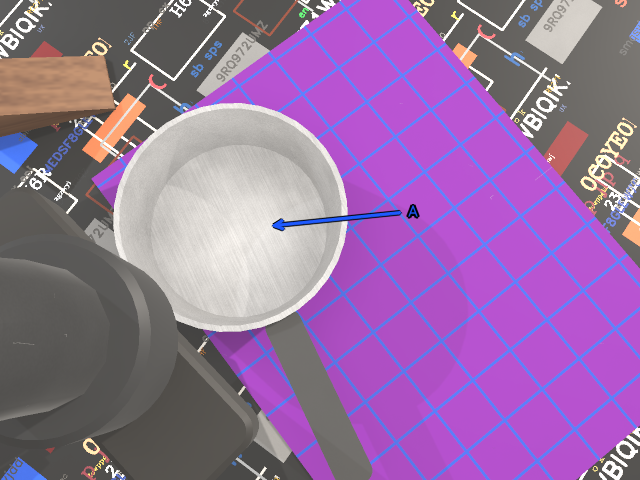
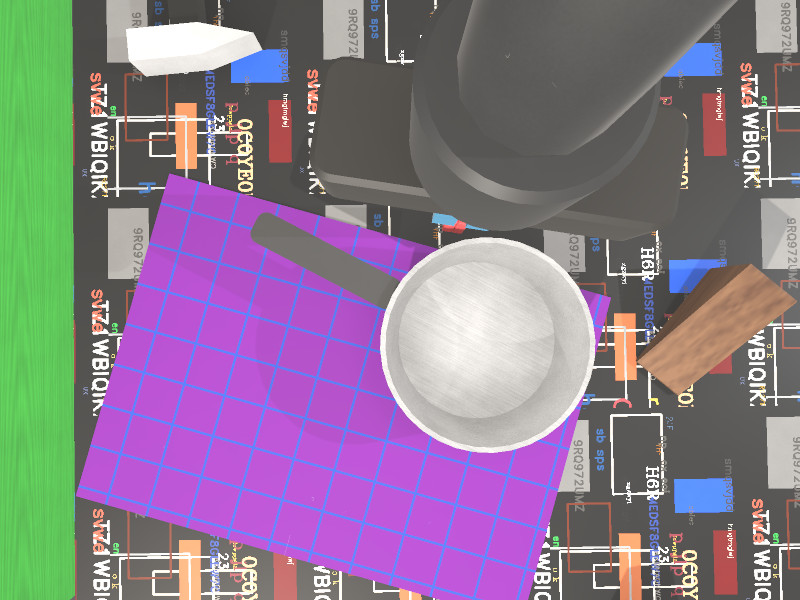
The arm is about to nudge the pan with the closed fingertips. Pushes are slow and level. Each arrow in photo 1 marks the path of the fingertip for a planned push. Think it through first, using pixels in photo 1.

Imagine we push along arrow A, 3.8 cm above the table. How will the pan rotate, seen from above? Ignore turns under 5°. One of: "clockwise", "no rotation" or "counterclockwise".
Center of mass: (241, 234)
Path: (399, 212) to (274, 225)
Looking along the push, its line passes 0.1 cm left of the center of mass.
That leaves almost no lever to turn it.
Answer: no rotation
